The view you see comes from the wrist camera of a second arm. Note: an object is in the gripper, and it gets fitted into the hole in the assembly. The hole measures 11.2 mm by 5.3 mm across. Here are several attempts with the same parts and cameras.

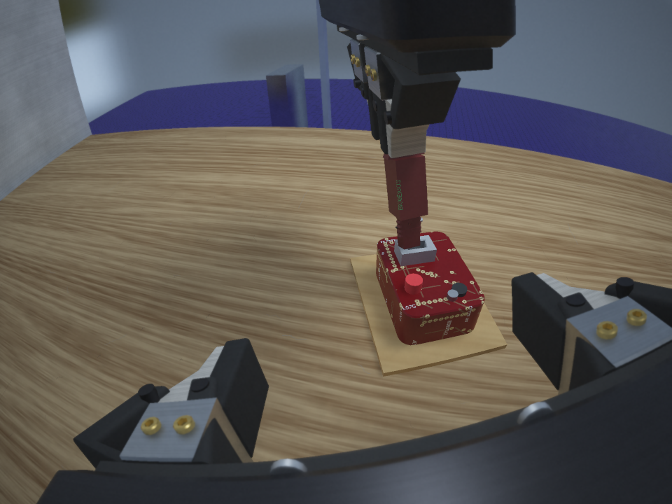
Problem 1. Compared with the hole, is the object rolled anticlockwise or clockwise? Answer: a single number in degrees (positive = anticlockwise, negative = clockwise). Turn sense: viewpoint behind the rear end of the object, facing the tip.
6
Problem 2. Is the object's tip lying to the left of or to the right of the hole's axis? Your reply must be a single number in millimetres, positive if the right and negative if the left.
-2.6
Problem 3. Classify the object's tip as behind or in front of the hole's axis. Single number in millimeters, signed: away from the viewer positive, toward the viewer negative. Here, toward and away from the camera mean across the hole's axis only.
-2.6
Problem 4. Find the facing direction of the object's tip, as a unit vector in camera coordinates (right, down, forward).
[0.14, 0.88, 0.45]

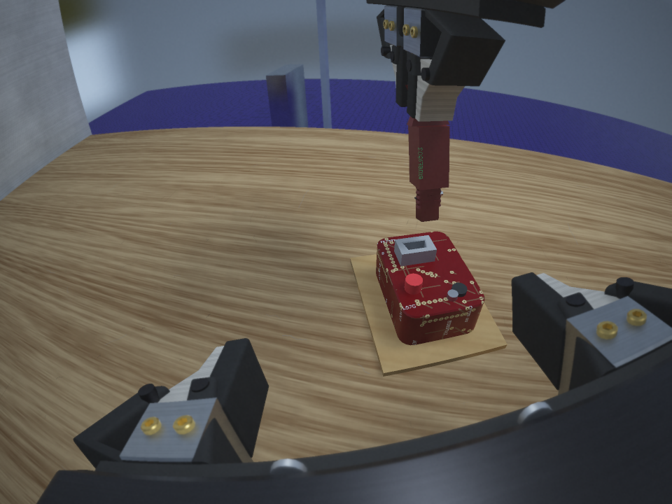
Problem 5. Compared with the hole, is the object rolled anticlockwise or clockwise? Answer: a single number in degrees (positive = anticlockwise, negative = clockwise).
0
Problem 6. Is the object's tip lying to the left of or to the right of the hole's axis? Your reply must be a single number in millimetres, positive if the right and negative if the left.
4.2
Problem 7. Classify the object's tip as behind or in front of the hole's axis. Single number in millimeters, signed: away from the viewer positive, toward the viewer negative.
1.8
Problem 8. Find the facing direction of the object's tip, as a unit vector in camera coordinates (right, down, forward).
[0.08, 0.89, 0.46]

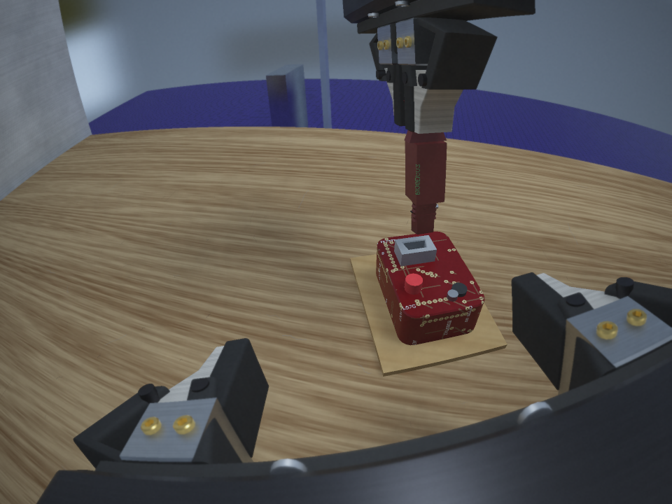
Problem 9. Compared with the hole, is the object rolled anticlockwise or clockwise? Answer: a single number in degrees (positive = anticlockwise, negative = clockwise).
2
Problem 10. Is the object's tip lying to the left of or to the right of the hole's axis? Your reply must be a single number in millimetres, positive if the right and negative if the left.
2.7
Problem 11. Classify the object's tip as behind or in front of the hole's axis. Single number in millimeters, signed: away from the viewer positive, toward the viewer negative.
1.1
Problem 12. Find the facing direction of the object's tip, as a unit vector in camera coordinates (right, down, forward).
[0.07, 0.86, 0.50]

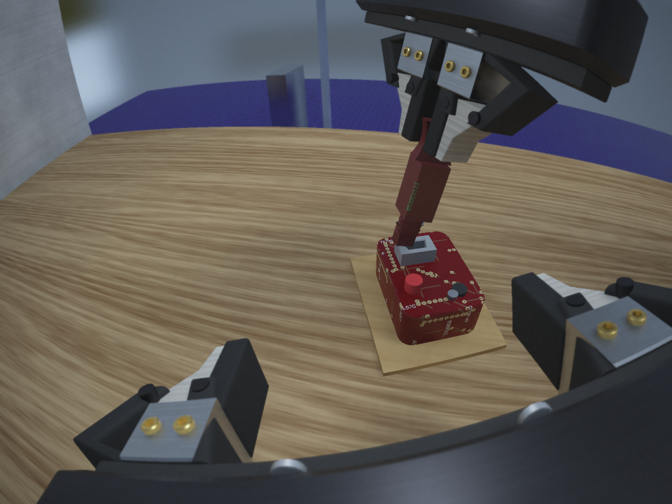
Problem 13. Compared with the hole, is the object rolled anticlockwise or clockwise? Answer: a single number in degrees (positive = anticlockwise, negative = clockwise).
0
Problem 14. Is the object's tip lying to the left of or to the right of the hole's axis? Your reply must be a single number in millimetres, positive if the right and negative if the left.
-6.2
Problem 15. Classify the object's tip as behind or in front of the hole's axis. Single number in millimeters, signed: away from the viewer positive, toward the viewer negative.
-2.0
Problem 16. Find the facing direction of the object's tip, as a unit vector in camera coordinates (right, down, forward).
[-0.18, 0.79, 0.58]

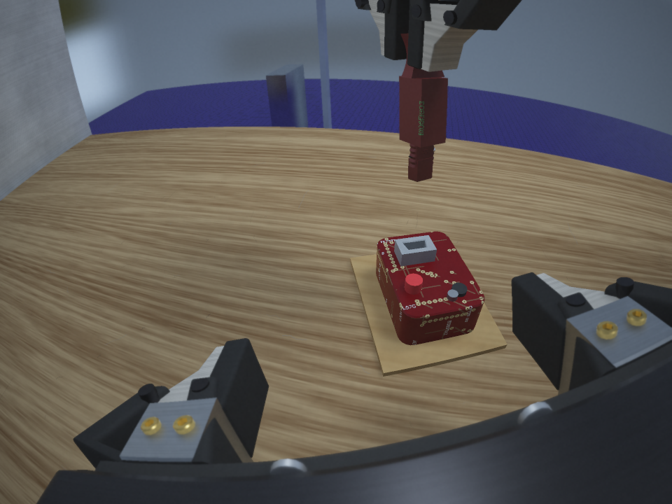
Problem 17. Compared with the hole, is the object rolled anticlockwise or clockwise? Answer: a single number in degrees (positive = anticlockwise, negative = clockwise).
20
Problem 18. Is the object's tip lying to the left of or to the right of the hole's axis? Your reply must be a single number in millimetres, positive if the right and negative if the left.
-1.0
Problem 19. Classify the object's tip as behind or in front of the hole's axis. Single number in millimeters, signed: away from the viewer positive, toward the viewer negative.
1.2
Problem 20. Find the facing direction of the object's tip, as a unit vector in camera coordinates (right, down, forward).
[0.06, 0.83, 0.55]

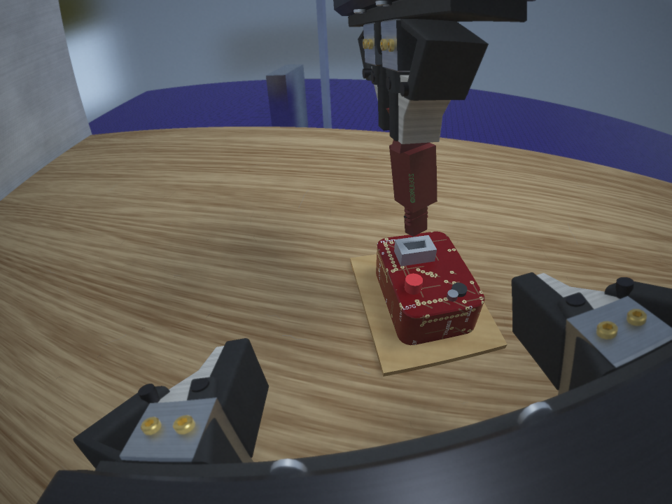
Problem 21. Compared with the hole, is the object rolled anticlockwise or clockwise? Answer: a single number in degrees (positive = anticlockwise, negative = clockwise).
19
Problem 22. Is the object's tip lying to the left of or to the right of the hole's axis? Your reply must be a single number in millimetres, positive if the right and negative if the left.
-0.2
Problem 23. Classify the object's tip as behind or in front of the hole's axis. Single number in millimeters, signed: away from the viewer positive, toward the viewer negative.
-0.1
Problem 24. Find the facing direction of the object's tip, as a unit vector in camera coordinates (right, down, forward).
[0.17, 0.76, 0.63]
